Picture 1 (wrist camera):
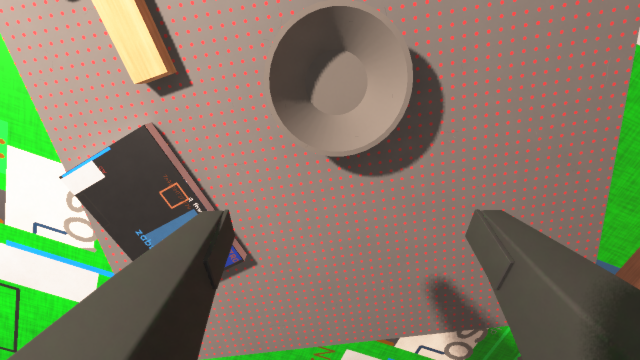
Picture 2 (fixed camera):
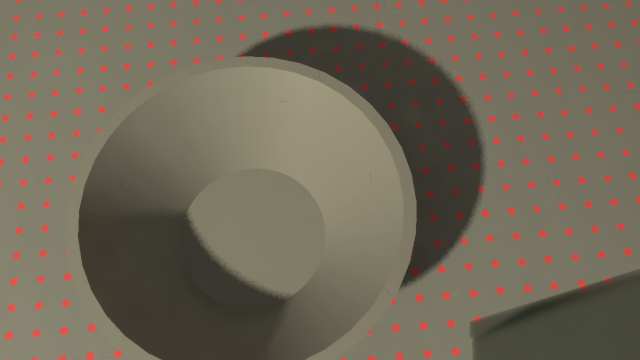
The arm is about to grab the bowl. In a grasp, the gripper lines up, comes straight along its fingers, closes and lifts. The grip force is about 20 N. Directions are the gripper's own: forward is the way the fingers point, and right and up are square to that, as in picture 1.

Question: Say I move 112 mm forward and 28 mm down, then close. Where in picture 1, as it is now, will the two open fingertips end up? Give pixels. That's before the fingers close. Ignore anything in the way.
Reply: (277, 147) and (397, 146)

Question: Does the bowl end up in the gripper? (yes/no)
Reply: no
